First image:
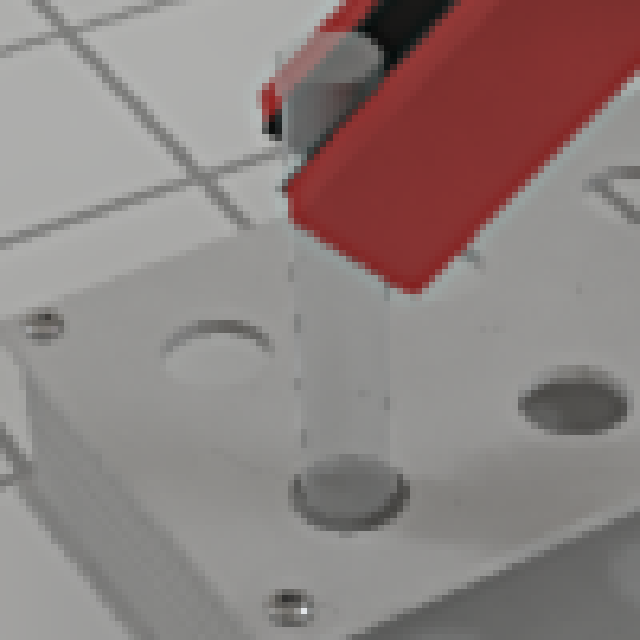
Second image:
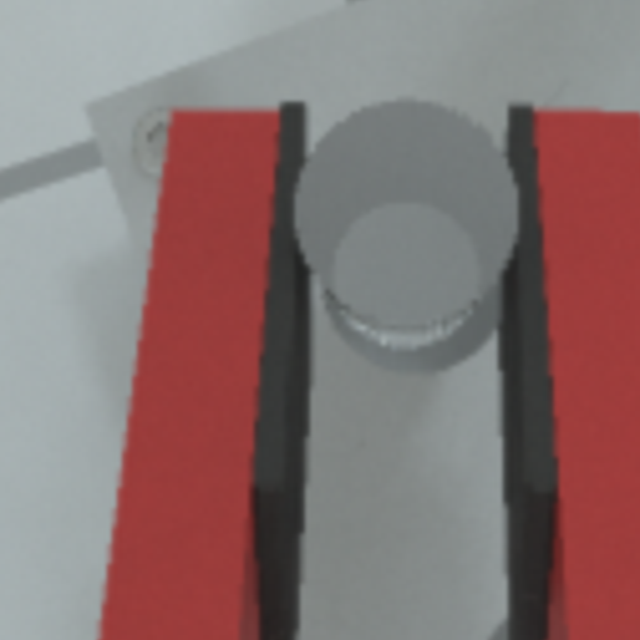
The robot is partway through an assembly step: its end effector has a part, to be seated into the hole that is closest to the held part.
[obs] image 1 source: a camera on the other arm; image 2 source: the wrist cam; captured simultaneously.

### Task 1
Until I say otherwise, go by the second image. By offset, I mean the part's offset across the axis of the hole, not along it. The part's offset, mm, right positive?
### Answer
-1 mm

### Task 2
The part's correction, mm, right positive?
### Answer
1 mm
